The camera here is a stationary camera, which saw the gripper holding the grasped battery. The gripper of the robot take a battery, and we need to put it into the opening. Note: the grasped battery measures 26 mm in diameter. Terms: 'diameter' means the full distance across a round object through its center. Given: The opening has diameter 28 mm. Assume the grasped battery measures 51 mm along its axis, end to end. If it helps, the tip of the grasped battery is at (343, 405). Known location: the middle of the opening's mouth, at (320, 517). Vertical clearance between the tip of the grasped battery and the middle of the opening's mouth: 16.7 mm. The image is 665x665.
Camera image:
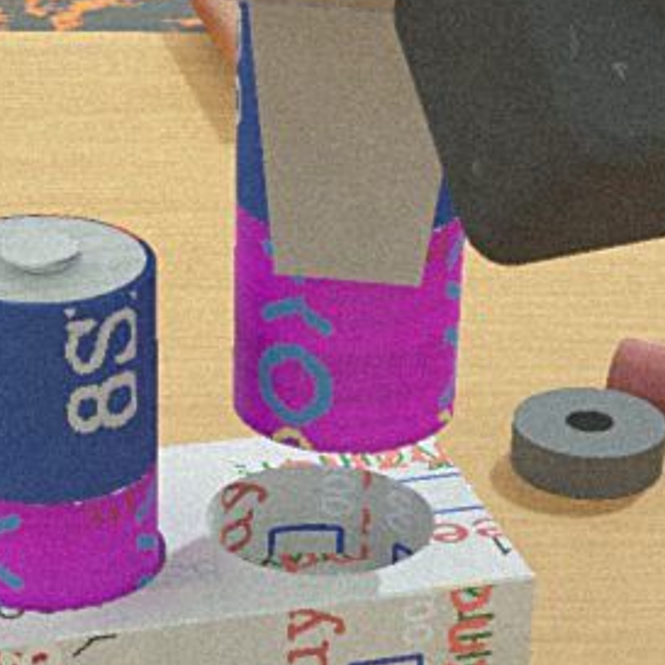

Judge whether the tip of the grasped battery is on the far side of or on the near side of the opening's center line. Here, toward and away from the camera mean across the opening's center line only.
near side
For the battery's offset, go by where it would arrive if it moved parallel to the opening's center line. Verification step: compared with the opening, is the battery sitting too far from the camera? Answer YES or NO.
NO
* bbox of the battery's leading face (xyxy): [233, 357, 453, 456]
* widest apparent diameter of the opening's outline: 230 px
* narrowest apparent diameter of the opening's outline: 111 px
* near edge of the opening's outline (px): (318, 575)
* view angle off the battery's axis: 63.4°
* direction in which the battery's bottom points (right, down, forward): [-0.03, 0.83, 0.56]
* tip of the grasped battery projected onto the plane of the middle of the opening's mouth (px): (338, 530)
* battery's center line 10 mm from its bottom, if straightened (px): (346, 327)
